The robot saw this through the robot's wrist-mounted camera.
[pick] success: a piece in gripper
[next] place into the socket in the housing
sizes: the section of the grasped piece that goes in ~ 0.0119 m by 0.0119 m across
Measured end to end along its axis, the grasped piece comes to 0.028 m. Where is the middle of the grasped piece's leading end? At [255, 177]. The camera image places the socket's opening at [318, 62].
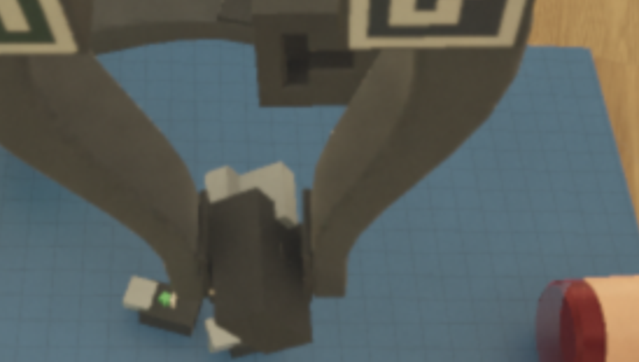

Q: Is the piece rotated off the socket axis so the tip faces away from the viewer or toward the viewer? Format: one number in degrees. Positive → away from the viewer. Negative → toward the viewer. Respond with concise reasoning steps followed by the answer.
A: If it were straight, the piece would be seen about 49° from end-on
It's seen about 59° from end-on
Its tail end leans 59 - 49 = 10° away from the viewer, so its tip points toward the viewer
Answer: -10
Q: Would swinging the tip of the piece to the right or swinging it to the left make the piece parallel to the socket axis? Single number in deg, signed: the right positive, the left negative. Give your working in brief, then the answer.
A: Tip at [255, 177]
20 mm back along its center line: [262, 288]
If it were straight, that would be at [252, 277]
The difference has a component of 9.7 px to the right
At about 6.52 px/mm, that's 9.7 / 6.52 = 1.5 mm
Its tail end leans asin(1.5 / 20) = 4° that way, so its tip points to the left
Answer: +4
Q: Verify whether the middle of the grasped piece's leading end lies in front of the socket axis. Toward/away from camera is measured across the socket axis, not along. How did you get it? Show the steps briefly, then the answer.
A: Tip at [255, 177], socket at [318, 62]
Gap along the axis ≈ 26.2 mm
Pushed straight in, it lands at [259, 64]
Its miss has a component of 3.8 px away from the viewer
Scale that way ≈ 4.18 px/mm
Offset = 3.8 / 4.18 = 0.9 mm
Answer: No
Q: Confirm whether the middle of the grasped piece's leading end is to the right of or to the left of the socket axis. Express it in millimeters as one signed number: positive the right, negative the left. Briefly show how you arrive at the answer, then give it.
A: Tip at [255, 177], socket at [318, 62]
Gap along the axis ≈ 26.2 mm
Pushed straight in, it lands at [259, 64]
Its miss has a component of 58.8 px to the left
Scale that way ≈ 5.64 px/mm
Offset = 58.8 / 5.64 = 10.4 mm
Answer: -10.4
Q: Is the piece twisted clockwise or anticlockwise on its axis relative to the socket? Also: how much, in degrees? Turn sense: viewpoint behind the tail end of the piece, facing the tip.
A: Anticlockwise, 27°
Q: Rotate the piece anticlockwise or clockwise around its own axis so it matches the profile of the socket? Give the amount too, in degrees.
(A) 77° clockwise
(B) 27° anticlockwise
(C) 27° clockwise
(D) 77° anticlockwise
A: C
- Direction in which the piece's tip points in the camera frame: [-0.07, -0.89, 0.44]
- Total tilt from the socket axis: 11°
